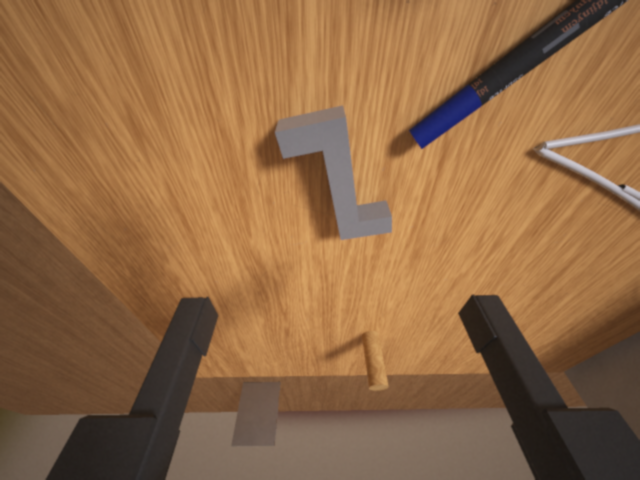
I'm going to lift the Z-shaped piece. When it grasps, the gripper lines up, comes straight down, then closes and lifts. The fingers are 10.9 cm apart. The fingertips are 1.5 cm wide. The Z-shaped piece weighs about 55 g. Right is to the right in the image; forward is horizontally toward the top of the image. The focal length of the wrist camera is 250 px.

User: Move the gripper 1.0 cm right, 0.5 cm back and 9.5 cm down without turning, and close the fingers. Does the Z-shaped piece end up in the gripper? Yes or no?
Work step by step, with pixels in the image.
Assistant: Open fingertips: [268, 194] and [418, 193]
Their height above the table: 2.7 cm
Way in: clear.
Between the pads: nothing. They close 0.5 cm short of it.
Answer: No
